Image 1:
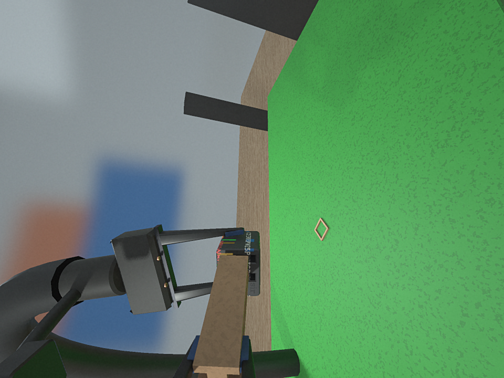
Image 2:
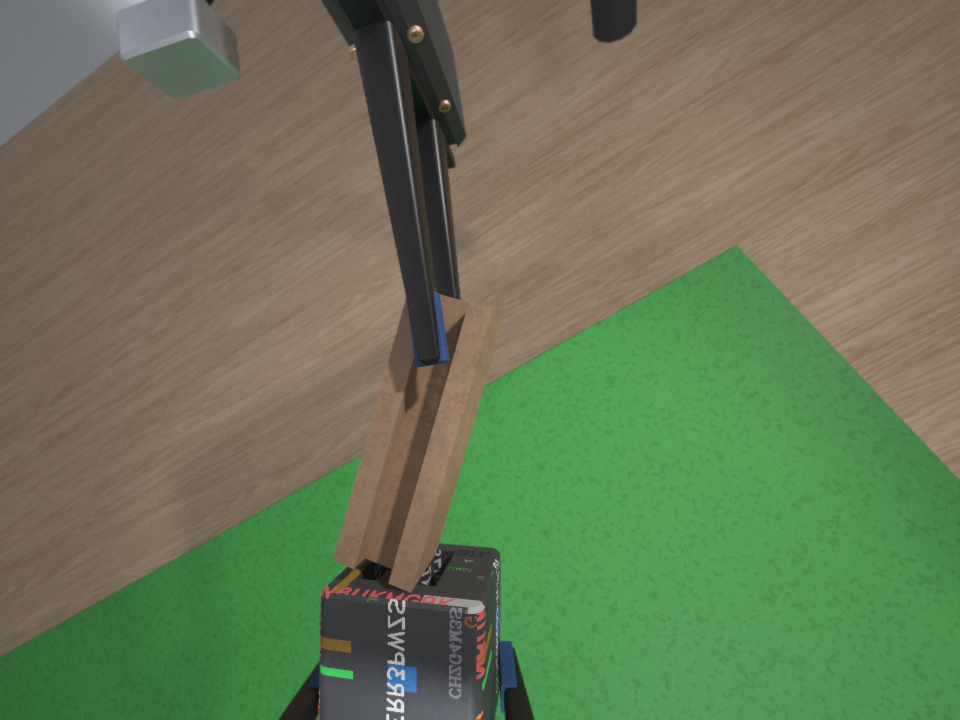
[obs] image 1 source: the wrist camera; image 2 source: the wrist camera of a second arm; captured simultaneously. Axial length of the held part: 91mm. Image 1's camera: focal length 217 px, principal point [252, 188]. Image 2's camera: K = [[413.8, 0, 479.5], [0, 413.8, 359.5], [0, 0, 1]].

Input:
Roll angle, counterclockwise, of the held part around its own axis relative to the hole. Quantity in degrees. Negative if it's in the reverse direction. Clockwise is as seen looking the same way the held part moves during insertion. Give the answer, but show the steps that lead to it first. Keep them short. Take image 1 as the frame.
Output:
Across its tip, its midline runs from [220, 265] to [248, 266]
Matched to the hole, that would run from [220, 265] to [248, 266]
So it's rolled about 0°
Answer: 0
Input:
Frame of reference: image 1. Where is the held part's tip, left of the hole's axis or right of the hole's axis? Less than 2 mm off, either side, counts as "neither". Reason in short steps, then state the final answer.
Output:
Tip at [234, 266], hole at [241, 268]
Gap along the axis ≈ 4.3 mm
Pushed straight in, it lands at [235, 263]
Its miss has a component of 7.2 px left
Scale that way ≈ 1.0 px/mm
Offset = 7.2 / 1.0 = 7.2 mm
Answer: left
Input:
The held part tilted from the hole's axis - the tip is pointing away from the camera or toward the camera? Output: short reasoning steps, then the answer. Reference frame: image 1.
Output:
If it were straight, the held part would be seen about 30° from end-on
It's seen about 46° from end-on
Its tail end leans 46 - 30 = 16° away from the camera, so its tip points toward the camera
Answer: toward
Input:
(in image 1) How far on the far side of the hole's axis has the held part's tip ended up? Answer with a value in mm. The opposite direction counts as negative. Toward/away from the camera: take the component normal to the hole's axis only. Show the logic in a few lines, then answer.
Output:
Image 1: tip at [234, 266], hole at [241, 268]
Image 2: tip at [388, 556], hole at [408, 561]
Let g be the gap along the axis, d the offset away from image 1's camera, and s the offset to the right in image 1
s ≈ -7.2 mm
In image 1 it looks -1.2 mm out along the axis: 0.5 g + 0.87 d + 0.03 s = -1.2
In image 2 it looks 2.1 mm out along the axis: 0.91 g - 0.19 d + 0.36 s = 2.1
Solving: g = 4.4 mm, d = -3.7 mm
Answer: -3.7
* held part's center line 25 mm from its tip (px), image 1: [231, 287]
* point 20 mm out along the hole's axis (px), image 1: [240, 279]
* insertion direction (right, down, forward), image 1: [0.02, -0.16, 0.99]
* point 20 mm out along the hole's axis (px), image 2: [408, 505]
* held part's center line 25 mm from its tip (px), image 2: [408, 487]
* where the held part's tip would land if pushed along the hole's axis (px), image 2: [388, 569]
